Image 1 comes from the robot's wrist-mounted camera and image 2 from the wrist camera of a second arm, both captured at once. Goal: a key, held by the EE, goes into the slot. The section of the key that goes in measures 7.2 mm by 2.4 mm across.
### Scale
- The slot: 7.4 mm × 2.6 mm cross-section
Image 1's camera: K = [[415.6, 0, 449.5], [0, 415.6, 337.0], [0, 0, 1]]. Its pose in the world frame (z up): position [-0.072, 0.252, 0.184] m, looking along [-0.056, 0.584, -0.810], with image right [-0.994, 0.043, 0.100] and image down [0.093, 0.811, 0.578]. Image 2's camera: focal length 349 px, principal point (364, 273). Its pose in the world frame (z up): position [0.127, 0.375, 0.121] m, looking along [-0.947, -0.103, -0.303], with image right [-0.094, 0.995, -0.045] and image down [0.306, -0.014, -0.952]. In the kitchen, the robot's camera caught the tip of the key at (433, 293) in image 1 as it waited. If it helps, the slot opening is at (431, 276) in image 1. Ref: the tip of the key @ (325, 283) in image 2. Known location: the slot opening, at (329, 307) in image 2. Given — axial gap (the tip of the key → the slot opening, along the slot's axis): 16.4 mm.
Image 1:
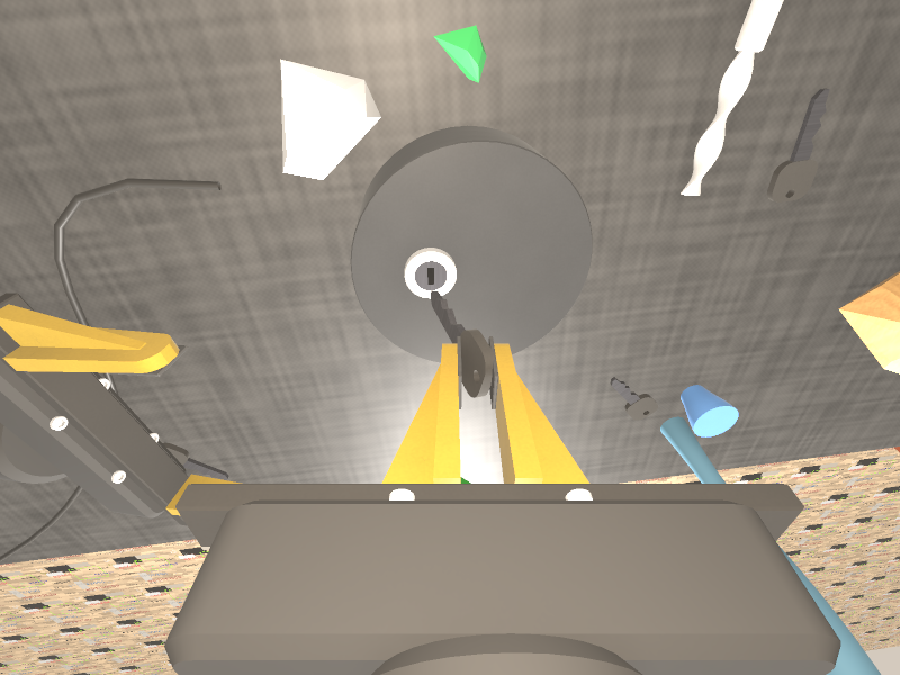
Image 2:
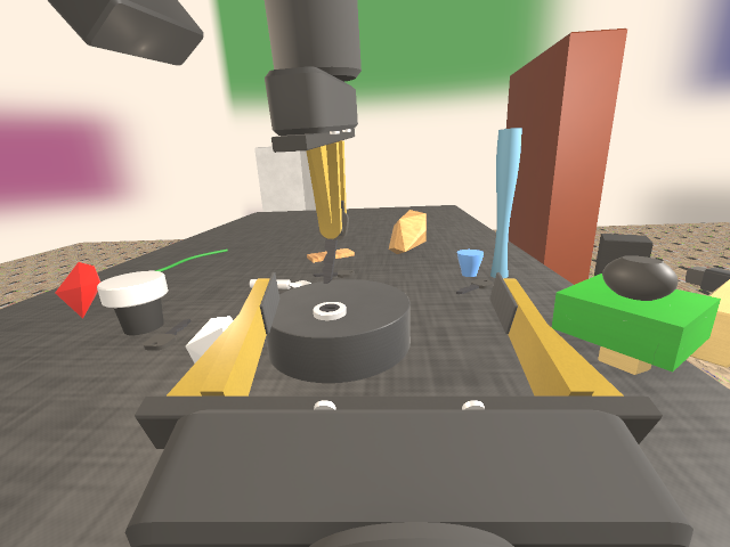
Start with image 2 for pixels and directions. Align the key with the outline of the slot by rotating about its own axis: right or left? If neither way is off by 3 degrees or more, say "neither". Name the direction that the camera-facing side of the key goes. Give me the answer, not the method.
right
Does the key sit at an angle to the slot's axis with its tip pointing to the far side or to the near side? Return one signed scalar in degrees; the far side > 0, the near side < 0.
-13
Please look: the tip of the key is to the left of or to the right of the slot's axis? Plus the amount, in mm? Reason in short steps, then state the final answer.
Tip at (325, 283), slot at (329, 307)
Gap along the axis ≈ 16.4 mm
Pushed straight in, it lands at (327, 307)
Its miss has a component of 2.0 px left
Scale that way ≈ 1.57 px/mm
Offset = 2.0 / 1.57 = 1.3 mm
=> left, 1.3 mm
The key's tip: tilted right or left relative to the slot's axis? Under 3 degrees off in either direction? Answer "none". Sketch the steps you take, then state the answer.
Tip at (325, 283)
20 mm back along its center line: (329, 251)
If it were straight, that would be at (322, 252)
The difference has a component of 7.1 px right
At about 1.63 px/mm, that's 7.1 / 1.63 = 4.4 mm
Its rear end leans asin(4.4 / 20) = 13° that way, so its tip points left
=> left
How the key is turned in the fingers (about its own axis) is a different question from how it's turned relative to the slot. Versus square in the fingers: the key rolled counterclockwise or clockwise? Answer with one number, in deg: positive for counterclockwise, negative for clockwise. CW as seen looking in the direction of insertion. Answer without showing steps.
-12
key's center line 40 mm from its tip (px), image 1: (478, 370)
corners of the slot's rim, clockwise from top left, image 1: (427, 267), (434, 267), (434, 284), (428, 284)
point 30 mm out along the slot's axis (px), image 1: (436, 316)
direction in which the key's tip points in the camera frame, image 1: [-0.36, -0.66, 0.66]
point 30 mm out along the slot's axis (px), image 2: (325, 262)
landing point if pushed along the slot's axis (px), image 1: (431, 273)
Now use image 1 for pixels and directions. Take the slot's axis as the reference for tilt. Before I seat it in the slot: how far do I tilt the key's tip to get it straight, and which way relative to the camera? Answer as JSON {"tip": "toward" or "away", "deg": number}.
{"tip": "away", "deg": 11}
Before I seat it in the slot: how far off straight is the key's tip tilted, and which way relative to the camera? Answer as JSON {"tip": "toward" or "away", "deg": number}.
{"tip": "toward", "deg": 11}
